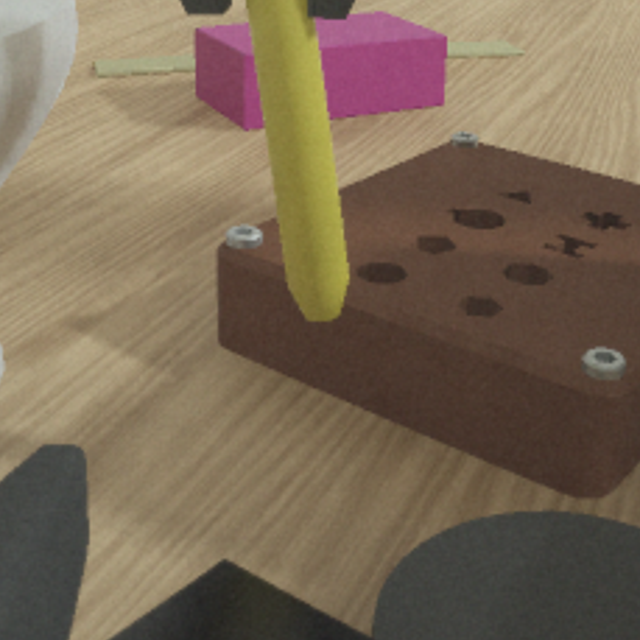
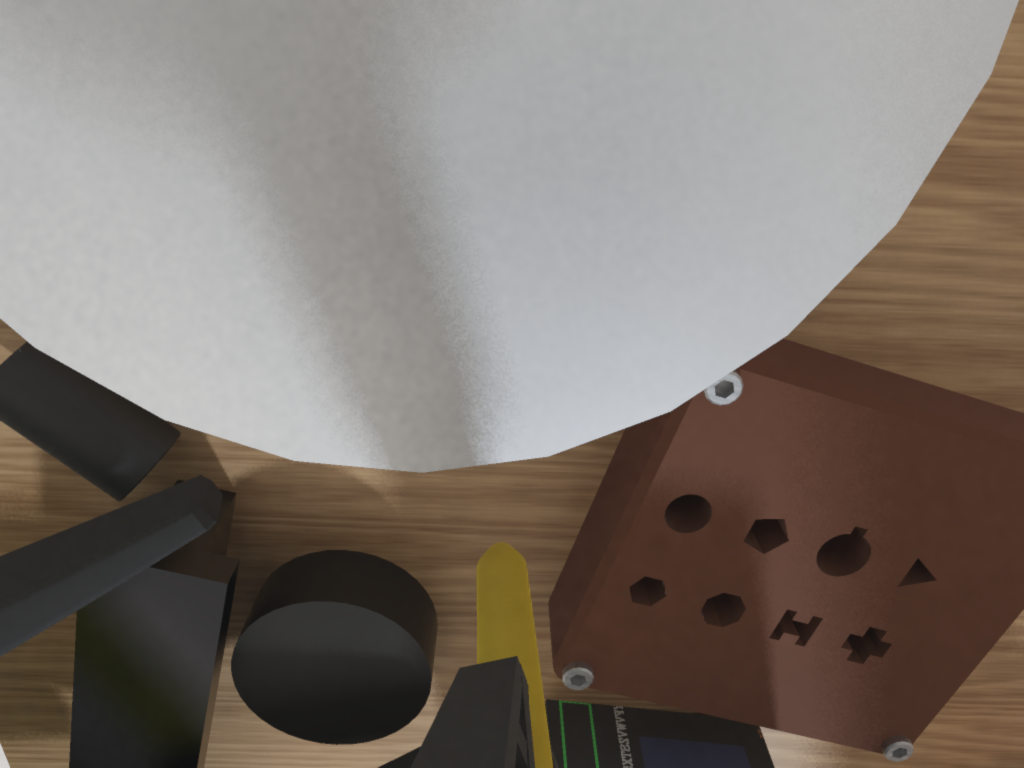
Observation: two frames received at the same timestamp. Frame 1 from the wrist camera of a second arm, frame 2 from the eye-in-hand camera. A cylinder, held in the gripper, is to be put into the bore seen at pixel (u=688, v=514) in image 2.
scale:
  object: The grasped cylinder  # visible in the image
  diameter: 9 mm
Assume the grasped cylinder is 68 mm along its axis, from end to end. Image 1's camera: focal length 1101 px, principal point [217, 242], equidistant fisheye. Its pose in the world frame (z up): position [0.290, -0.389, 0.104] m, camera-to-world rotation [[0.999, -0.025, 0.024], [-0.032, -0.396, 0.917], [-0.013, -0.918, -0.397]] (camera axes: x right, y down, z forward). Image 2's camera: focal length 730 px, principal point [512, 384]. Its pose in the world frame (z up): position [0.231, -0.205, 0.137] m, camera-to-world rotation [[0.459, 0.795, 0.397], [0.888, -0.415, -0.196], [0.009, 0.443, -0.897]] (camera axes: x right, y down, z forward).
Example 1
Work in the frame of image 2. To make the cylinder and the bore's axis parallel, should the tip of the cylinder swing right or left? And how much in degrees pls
right, 4.1 deg
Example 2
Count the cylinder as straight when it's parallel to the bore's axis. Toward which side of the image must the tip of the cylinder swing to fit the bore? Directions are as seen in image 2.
Right
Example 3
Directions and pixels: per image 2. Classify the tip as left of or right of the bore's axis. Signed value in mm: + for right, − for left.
-36.3
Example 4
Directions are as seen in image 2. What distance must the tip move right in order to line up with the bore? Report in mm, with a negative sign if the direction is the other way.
36.3
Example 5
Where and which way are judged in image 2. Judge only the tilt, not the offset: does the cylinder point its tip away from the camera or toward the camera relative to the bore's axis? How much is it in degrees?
away, 9.4 deg
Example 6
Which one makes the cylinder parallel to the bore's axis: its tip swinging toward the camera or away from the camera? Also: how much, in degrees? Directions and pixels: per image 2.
toward, 9.4 deg
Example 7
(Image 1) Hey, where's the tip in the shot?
[322, 315]
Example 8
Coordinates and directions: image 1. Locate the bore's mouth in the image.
[381, 272]
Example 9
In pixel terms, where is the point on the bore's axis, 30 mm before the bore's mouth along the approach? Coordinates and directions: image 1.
[389, 111]
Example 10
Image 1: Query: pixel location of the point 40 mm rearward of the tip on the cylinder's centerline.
[285, 44]
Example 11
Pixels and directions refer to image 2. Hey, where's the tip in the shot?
[500, 554]
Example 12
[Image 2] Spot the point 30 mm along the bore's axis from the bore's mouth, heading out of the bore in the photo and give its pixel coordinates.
[731, 628]
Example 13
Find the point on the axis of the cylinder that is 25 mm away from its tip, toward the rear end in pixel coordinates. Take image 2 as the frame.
[506, 637]
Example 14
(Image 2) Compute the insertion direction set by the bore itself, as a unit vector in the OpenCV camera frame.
[-0.01, -0.44, 0.90]
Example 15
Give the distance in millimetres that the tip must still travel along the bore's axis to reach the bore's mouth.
9.1 mm
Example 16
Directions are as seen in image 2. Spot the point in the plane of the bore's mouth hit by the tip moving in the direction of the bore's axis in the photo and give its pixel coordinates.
[501, 524]
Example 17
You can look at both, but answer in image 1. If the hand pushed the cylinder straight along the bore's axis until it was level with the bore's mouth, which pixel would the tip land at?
[321, 369]
